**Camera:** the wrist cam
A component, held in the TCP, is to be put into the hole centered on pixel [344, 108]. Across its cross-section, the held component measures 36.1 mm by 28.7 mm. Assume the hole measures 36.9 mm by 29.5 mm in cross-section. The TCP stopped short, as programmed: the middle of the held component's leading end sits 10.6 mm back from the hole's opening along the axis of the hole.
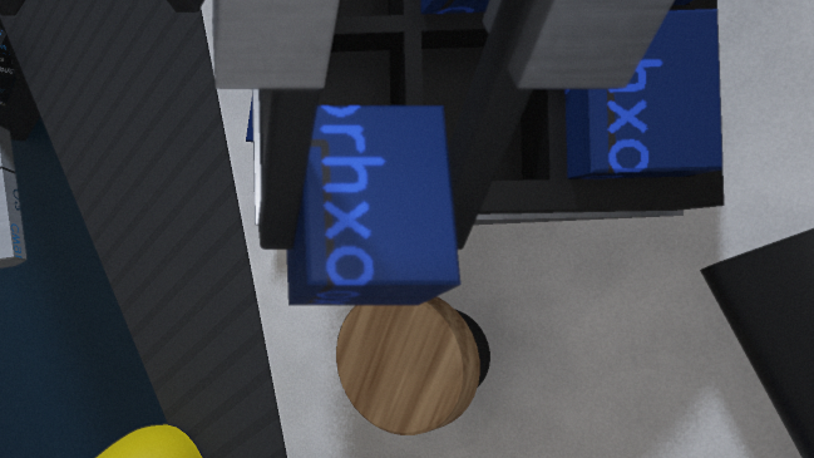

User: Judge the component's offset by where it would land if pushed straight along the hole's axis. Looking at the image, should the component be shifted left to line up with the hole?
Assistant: No

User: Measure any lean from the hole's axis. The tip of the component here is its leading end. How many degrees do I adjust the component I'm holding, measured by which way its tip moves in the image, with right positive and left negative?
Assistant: 3°

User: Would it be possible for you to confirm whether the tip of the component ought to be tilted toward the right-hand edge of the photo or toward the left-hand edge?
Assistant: It ought to be tilted toward the right-hand edge.

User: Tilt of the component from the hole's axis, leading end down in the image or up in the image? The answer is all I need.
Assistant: down

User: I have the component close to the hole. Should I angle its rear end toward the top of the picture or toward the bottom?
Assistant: Bottom

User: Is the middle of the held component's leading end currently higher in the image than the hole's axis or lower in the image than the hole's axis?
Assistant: lower

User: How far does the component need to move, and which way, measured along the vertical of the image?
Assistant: 29 mm toward the top

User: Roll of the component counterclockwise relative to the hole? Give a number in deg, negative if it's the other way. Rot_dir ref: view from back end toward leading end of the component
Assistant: -1
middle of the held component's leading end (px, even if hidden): (347, 227)
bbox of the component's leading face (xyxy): [285, 156, 413, 302]
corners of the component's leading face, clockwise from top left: (285, 156), (401, 156), (413, 302), (291, 302)
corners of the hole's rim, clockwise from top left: (282, 35), (404, 31), (407, 182), (285, 185)
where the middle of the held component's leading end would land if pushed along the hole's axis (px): (340, 229)
